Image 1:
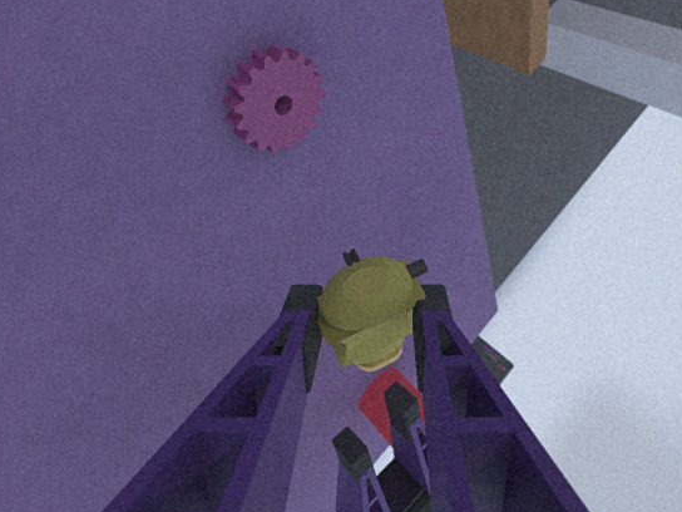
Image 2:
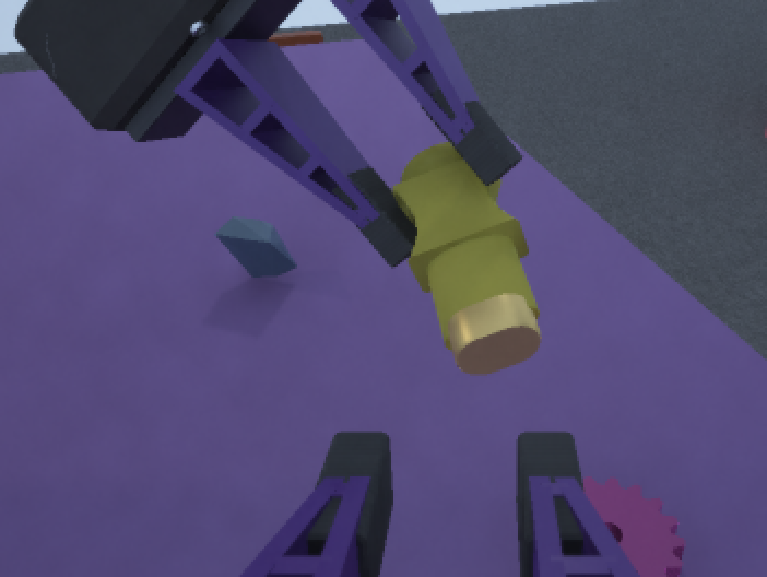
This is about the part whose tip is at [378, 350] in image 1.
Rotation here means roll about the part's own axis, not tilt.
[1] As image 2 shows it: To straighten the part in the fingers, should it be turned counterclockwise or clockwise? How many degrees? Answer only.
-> counterclockwise, 26 degrees
